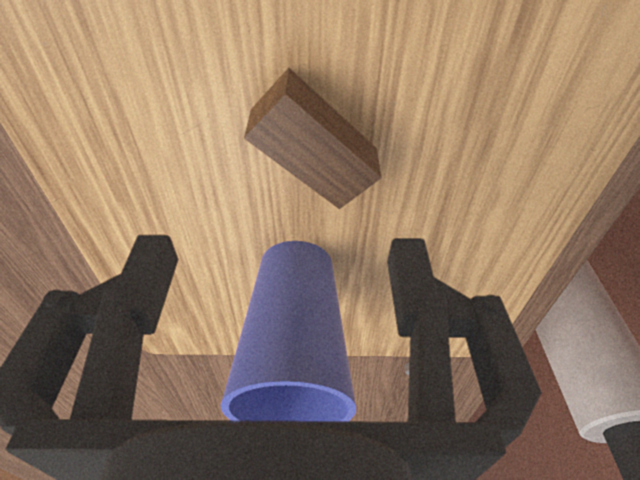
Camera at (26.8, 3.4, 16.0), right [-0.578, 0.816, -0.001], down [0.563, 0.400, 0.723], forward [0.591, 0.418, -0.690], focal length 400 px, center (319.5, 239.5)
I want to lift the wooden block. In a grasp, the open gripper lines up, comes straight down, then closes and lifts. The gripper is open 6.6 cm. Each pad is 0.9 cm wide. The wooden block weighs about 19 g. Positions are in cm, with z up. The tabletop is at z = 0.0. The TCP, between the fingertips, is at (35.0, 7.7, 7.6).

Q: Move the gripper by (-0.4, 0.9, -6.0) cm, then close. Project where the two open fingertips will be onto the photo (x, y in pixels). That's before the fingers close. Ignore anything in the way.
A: (236, 145) and (394, 148)

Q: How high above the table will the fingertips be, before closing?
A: 1.6 cm

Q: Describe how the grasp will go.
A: It's held firmly, and lifts cleanly.

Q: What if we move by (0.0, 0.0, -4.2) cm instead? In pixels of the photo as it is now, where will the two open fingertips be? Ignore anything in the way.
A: (204, 166) and (376, 169)

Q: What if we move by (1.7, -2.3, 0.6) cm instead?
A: (73, 263) and (295, 266)

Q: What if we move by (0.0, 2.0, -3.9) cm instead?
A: (248, 195) and (414, 197)

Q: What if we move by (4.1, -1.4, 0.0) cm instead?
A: (96, 296) and (282, 298)
